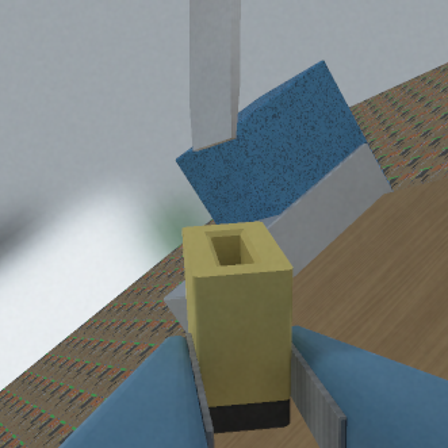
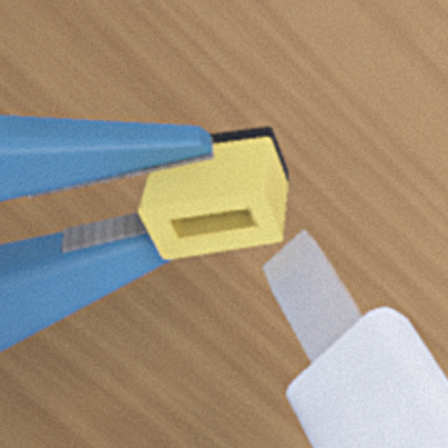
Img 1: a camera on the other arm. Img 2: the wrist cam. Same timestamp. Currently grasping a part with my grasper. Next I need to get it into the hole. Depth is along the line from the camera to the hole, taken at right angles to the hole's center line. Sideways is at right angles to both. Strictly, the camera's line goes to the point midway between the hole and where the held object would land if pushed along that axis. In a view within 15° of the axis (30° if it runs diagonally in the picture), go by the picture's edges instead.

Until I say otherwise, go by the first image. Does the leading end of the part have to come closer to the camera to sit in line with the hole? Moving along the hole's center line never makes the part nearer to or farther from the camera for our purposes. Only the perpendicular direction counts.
yes
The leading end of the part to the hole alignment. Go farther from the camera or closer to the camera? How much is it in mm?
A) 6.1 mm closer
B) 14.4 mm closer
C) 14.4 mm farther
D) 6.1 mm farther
B
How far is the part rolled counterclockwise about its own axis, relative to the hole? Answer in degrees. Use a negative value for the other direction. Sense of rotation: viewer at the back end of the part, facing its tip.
28
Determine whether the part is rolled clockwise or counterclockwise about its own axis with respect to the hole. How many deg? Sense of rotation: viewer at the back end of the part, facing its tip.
28° counterclockwise
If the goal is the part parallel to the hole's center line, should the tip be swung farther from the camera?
yes
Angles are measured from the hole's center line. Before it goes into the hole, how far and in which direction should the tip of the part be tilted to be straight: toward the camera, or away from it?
21° away from the camera
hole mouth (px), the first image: [231, 245]
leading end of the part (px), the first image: [213, 144]
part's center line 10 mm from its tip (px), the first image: [213, 80]
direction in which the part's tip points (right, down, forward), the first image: [0.00, 1.00, 0.09]
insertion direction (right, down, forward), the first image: [0.06, 0.90, 0.43]
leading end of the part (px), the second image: [284, 248]
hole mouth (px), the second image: [212, 225]
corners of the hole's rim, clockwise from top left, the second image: [168, 222], [247, 210], [255, 228], [178, 240]
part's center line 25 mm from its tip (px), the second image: [331, 329]
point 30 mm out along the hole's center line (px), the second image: [193, 327]
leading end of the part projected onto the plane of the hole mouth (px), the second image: [288, 211]
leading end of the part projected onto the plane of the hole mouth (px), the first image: [216, 219]
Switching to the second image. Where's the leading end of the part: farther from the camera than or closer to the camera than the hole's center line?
closer
